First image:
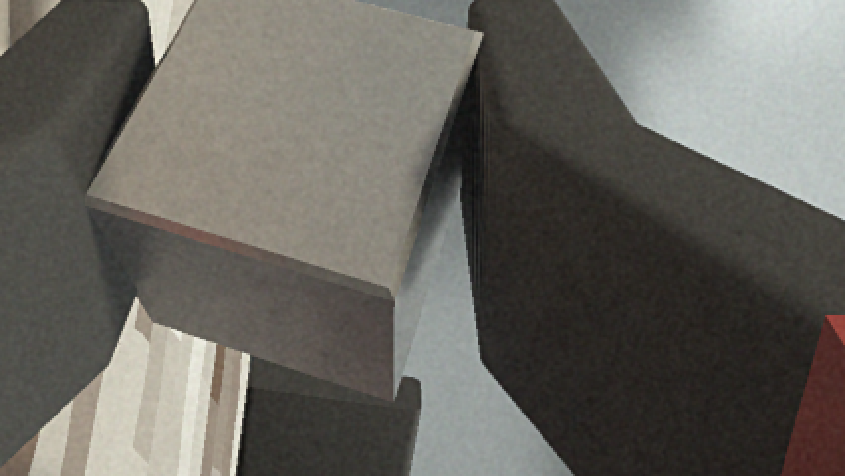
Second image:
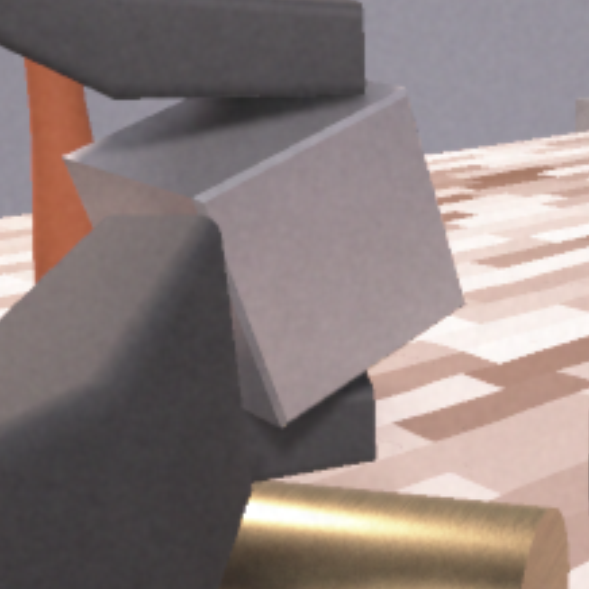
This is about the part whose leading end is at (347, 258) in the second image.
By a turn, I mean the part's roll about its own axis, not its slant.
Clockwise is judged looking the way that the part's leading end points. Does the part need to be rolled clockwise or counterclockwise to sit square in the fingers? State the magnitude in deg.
Counterclockwise, 18°
